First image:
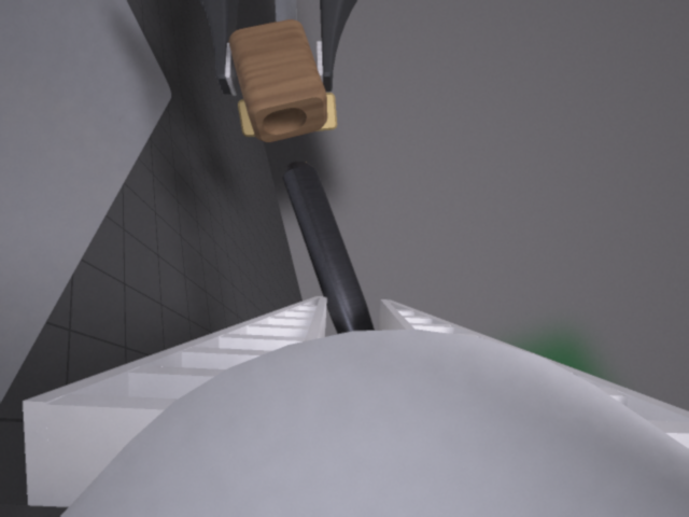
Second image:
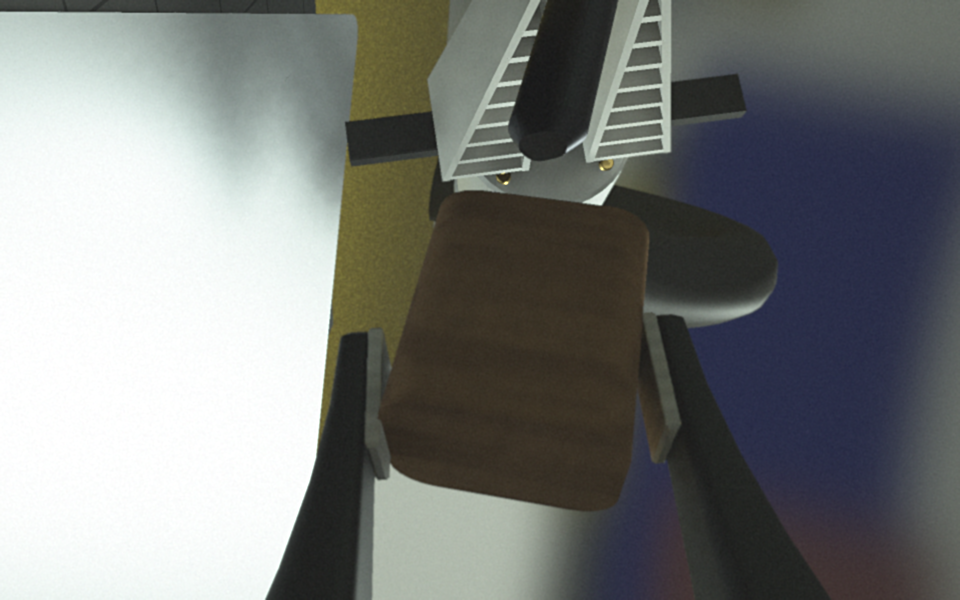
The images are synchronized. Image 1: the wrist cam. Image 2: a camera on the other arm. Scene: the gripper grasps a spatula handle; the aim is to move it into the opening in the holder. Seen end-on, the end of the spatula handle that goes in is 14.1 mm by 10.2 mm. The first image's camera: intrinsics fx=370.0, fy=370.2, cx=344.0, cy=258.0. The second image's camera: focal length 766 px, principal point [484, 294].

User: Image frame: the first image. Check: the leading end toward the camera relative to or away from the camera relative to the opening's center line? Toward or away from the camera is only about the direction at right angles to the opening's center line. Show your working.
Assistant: Leading end at [297, 166], opening at [284, 121]
Gap along the axis ≈ 18.6 mm
Pushed straight in, it lands at [285, 126]
Its miss has a component of 4.9 px away from the camera
Scale that way ≈ 1.67 px/mm
Offset = 4.9 / 1.67 = 2.9 mm
So: Away
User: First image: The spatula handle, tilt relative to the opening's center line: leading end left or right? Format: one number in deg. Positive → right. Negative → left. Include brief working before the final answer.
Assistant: Leading end at [297, 166]
50 mm back along its center line: [340, 287]
If it were straight, that would be at [333, 288]
The difference has a component of 6.9 px right
At about 2.87 px/mm, that's 6.9 / 2.87 = 2.4 mm
Its rear end leans asin(2.4 / 50) = 3° that way, so its leading end points left
So: -3
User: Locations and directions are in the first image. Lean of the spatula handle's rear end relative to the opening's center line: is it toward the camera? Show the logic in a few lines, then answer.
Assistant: Leading end at [297, 166]
50 mm back along its center line: [340, 287]
If it were straight, that would be at [333, 288]
The difference has a component of 1.5 px away from the camera
At about 0.62 px/mm, that's 1.5 / 0.62 = 2.4 mm
Its rear end leans asin(2.4 / 50) = 3° that way, so its leading end points toward the camera
So: No
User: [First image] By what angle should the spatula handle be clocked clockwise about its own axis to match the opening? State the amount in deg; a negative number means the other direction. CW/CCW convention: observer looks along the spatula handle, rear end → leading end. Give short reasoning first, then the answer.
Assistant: Across its leading end, its midline runs from [287, 166] to [306, 166]
Matched to the opening, that would run from [286, 169] to [307, 162]
So it's rolled about 29° clockwise
So: -29
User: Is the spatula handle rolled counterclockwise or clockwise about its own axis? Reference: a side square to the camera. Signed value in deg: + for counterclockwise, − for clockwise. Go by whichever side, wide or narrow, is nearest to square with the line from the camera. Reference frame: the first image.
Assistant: -34
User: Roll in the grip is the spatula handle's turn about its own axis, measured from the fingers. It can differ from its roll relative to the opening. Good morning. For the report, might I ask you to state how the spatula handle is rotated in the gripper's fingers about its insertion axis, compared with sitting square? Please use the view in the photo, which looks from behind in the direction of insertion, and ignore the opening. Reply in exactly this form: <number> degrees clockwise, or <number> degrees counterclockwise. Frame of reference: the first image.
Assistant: 29 degrees clockwise
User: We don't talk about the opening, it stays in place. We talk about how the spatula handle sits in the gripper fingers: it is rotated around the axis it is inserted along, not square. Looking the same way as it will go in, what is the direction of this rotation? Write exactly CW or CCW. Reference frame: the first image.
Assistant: CW
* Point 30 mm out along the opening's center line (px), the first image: [304, 187]
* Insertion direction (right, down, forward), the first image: [-0.29, -0.91, 0.28]
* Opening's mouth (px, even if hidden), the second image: [525, 242]
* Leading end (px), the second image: [542, 146]
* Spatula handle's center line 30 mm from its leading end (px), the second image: [573, 33]
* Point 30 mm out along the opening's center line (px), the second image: [551, 115]
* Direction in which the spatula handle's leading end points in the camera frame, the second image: [-0.23, 0.81, -0.54]
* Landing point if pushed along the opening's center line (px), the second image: [525, 230]
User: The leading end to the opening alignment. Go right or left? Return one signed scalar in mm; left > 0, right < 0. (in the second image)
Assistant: -0.5
